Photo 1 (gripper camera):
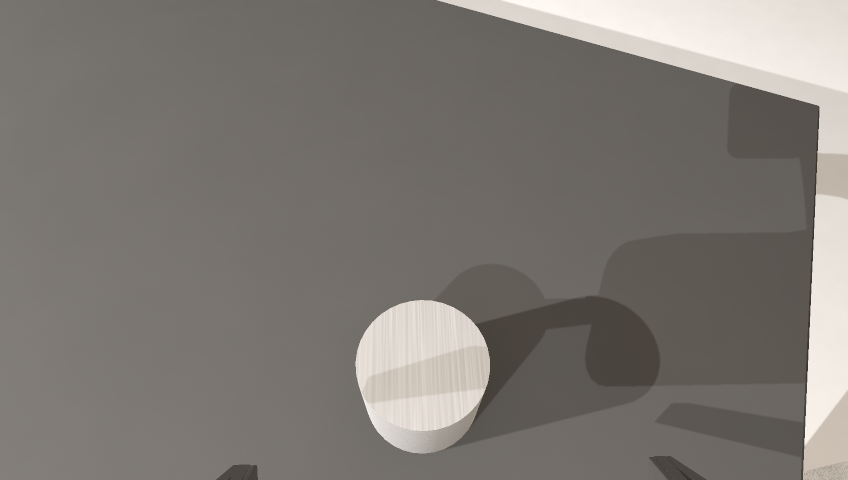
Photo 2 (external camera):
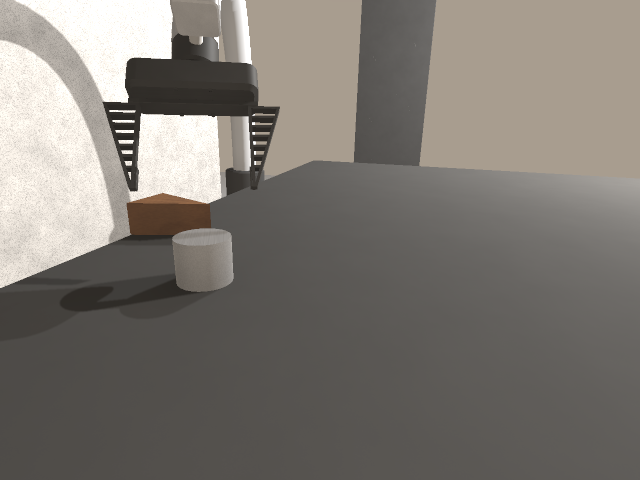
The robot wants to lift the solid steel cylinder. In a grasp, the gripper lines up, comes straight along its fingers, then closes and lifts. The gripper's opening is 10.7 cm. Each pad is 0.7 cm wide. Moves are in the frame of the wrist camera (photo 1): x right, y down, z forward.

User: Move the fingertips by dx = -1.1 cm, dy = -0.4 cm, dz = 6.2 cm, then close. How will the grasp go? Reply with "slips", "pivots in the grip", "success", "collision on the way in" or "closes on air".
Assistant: success

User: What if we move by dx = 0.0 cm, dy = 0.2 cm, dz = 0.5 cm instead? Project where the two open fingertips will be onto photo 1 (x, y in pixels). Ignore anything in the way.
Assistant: (264, 473) and (638, 465)

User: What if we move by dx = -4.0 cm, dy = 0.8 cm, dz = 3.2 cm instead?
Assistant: (170, 455) and (486, 449)
